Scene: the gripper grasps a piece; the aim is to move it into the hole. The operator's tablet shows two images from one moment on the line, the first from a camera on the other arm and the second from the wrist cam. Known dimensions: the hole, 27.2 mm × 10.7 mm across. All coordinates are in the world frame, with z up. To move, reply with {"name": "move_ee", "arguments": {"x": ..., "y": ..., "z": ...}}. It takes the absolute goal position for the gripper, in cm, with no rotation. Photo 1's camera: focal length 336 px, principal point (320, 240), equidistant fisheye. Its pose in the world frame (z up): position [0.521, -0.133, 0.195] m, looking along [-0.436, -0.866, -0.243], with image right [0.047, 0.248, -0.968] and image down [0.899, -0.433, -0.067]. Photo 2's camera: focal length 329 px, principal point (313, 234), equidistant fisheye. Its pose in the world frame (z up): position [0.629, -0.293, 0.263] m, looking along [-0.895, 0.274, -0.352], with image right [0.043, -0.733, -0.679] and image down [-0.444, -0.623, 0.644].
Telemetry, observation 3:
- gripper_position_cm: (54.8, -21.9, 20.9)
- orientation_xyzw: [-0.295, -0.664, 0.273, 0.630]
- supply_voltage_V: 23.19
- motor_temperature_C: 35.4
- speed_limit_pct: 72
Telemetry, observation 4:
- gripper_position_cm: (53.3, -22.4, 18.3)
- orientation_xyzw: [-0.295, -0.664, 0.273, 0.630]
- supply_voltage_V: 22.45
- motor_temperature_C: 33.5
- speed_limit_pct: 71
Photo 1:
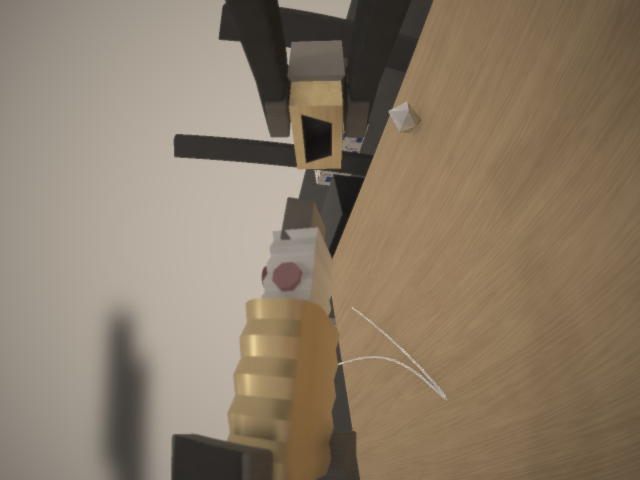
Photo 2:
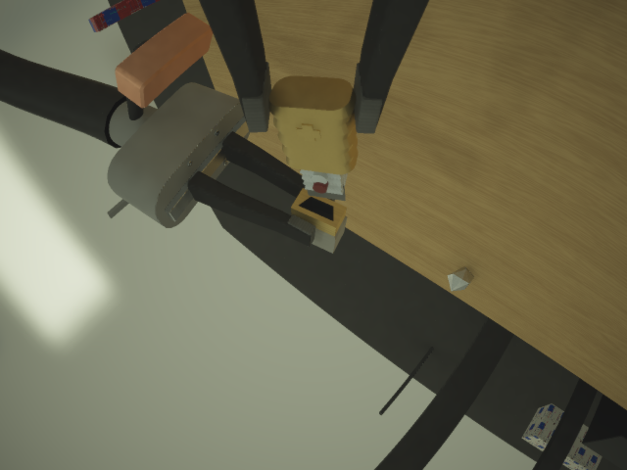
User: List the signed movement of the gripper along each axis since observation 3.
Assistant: (-1.5, -0.5, -2.6)

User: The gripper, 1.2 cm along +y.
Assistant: {"name": "move_ee", "arguments": {"x": 53.3, "y": -21.2, "z": 18.3}}

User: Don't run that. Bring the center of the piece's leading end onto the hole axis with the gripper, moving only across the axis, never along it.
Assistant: {"name": "move_ee", "arguments": {"x": 53.3, "y": -21.6, "z": 18.2}}
